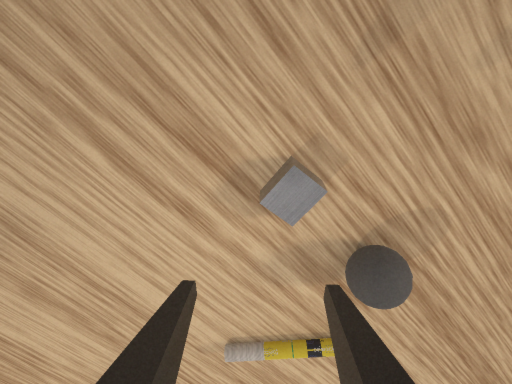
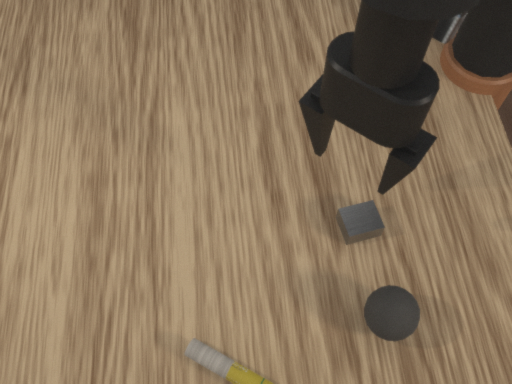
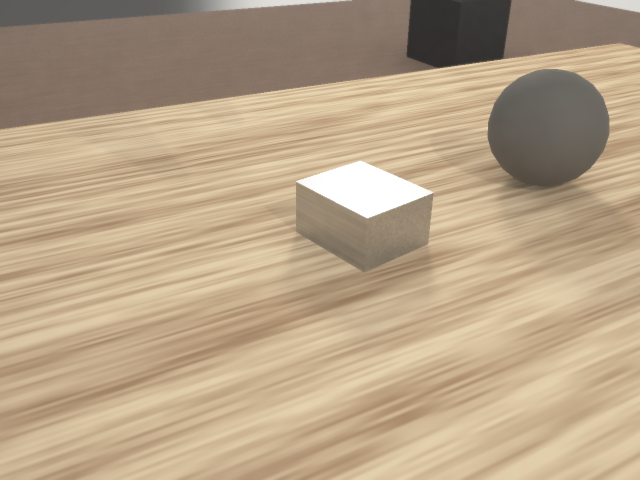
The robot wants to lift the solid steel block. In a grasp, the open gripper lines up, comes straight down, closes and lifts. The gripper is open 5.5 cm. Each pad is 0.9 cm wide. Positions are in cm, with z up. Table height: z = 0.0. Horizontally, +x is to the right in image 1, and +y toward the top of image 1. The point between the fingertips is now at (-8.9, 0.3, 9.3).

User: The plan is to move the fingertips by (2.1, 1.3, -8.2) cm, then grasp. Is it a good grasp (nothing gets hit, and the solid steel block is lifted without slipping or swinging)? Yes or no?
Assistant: Yes

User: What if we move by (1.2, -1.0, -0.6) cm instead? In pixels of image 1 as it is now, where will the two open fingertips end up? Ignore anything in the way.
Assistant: (227, 294) and (346, 297)

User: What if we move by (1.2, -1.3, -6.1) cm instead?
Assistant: (238, 231) and (321, 234)

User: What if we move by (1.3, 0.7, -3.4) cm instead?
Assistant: (234, 230) and (337, 232)

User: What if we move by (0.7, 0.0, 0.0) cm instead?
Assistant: (213, 287) and (342, 291)

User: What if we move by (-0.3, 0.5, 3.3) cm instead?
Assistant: (159, 356) and (338, 362)

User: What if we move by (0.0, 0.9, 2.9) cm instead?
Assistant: (171, 337) and (347, 343)

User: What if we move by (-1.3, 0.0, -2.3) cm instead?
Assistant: (181, 251) and (288, 254)

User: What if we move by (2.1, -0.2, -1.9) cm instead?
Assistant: (247, 261) and (358, 264)
